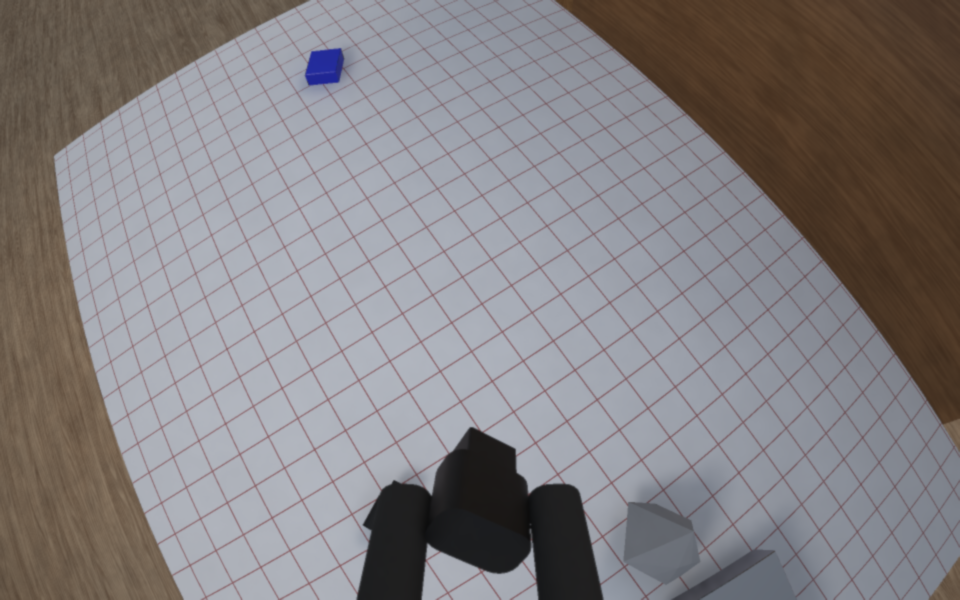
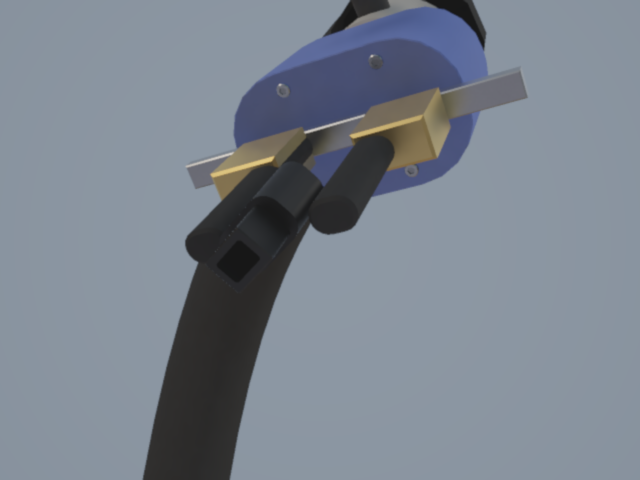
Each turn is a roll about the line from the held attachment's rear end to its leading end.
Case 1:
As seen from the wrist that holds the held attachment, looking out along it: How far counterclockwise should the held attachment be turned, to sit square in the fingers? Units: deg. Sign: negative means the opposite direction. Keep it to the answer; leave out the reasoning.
30.5
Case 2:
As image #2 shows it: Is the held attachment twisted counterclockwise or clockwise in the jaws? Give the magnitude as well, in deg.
30.5 degrees counterclockwise
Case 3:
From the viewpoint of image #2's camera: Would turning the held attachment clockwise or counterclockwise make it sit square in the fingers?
Clockwise
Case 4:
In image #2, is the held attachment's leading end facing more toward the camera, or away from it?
Toward
